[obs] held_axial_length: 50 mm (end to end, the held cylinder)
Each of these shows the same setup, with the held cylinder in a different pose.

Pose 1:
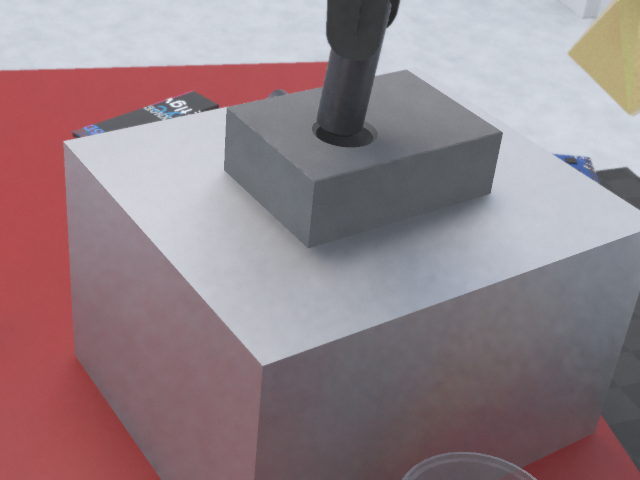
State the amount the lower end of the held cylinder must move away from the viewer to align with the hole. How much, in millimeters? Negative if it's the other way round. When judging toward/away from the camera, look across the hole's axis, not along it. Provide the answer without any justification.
-0.1
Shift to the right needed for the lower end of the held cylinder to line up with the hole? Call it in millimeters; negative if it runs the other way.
2.3
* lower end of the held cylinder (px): x=338, y=127
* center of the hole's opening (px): x=344, y=131
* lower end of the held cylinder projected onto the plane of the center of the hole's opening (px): x=338, y=130

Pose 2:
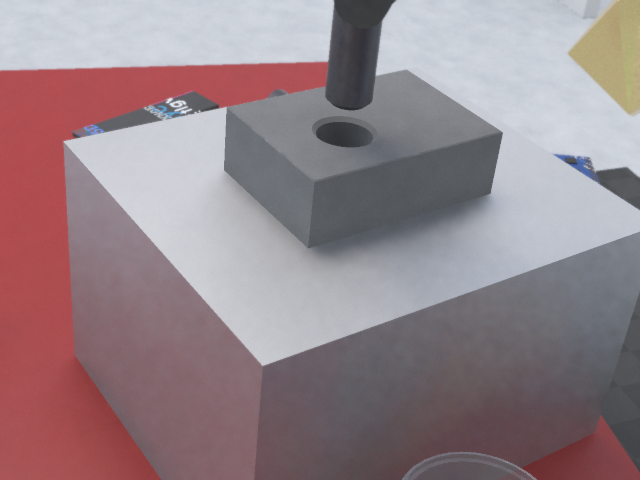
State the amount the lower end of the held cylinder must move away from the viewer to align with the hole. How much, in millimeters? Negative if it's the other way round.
0.0
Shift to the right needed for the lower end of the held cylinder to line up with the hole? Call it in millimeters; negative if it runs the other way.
0.0
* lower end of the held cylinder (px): x=348, y=102
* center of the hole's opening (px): x=344, y=131
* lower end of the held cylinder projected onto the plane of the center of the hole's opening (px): x=344, y=131

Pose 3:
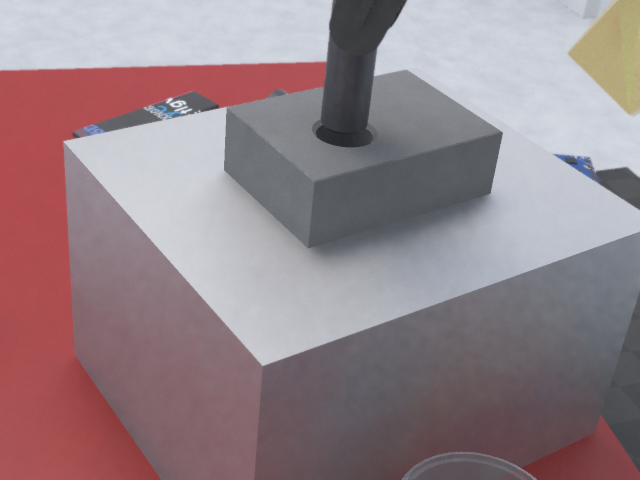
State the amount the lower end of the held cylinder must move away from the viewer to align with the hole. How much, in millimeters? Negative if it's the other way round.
1.3
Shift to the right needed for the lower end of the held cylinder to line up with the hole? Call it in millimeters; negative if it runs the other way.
0.7
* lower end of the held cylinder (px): x=343, y=126
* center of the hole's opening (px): x=344, y=131
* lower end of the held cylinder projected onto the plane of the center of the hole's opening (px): x=342, y=132

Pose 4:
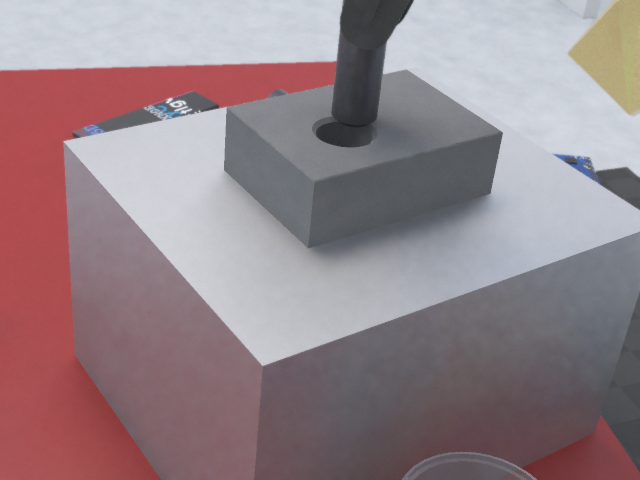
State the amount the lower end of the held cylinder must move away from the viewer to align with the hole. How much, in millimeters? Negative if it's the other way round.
-9.8
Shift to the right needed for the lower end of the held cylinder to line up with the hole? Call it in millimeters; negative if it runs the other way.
-2.6
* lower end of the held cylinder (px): x=353, y=119
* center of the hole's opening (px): x=344, y=131
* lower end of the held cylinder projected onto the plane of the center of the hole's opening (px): x=353, y=119

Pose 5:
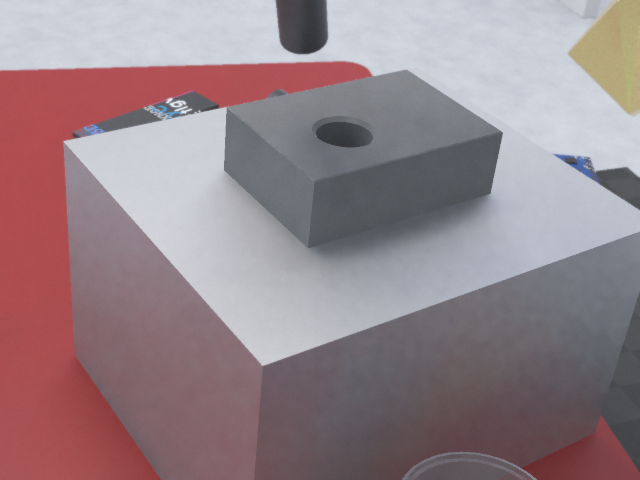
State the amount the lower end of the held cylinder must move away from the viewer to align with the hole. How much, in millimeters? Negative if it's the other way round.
-3.8
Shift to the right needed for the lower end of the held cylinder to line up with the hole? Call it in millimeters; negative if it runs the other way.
17.0
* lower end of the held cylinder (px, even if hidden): x=304, y=41
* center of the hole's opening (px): x=344, y=131
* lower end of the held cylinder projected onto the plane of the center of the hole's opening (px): x=297, y=121
